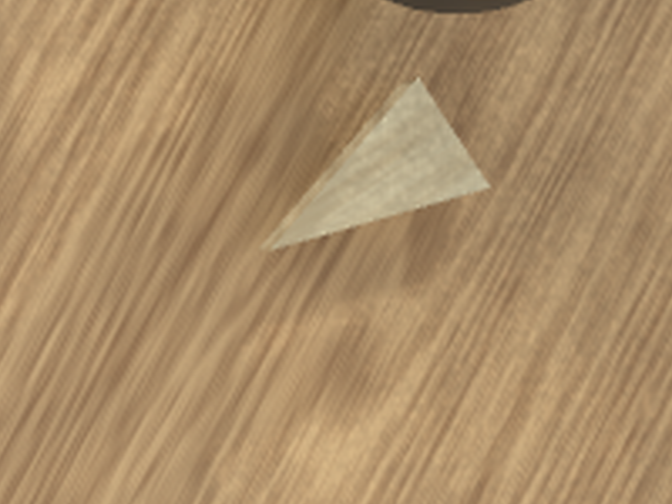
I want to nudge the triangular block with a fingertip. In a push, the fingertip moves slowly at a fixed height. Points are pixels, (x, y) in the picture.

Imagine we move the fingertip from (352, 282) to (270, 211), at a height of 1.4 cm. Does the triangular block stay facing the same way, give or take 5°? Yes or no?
No
